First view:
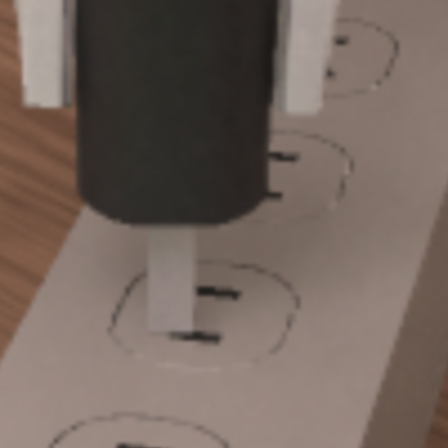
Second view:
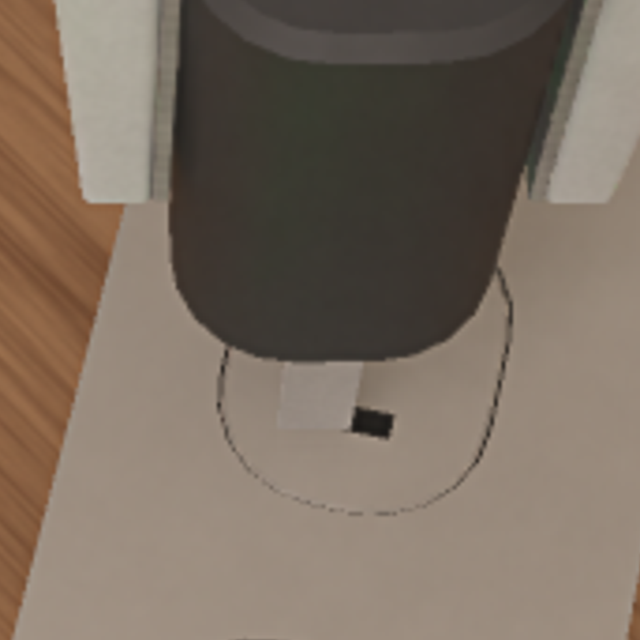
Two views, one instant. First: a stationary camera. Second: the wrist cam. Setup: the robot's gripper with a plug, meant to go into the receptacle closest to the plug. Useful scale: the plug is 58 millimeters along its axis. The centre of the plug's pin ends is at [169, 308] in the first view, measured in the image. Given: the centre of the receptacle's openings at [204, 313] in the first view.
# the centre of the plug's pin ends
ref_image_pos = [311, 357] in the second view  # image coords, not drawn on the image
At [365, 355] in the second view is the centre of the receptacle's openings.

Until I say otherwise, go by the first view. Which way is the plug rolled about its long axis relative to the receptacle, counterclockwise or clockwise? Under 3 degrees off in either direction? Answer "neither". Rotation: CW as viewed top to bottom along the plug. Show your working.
Across its bottom, its midline runs from [147, 308] to [192, 309]
Matched to the receptacle, that would run from [147, 306] to [191, 311]
So it's rolled about 13° counterclockwise
Answer: counterclockwise

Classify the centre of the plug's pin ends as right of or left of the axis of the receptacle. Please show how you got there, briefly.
Bottom at [169, 308], receptacle at [204, 313]
Gap along the axis ≈ 1.3 mm
Pushed straight in, it lands at [169, 316]
Its miss has a component of 35.2 px left
Scale that way ≈ 7.15 px/mm
Offset = 35.2 / 7.15 = 4.9 mm
Answer: left

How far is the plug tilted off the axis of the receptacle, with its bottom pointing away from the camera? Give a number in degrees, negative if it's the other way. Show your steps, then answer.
Bottom at [169, 308]
30 mm back along its center line: [173, 113]
If it were straight, that would be at [173, 113]
The difference has a component of 0.0 px away from the camera
At about 3.33 px/mm, that's 0.0 / 3.33 = 0.0 mm
Its top leans asin(0.0 / 30) = 0° that way
Answer: 0

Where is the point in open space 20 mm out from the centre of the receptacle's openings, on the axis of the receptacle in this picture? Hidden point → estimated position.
[208, 186]

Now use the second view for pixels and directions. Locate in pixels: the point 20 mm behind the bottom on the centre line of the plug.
[331, 228]

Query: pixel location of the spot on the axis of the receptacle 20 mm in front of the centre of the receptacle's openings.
[391, 226]

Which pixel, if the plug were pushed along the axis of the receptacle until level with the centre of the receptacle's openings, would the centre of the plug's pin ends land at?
[310, 364]
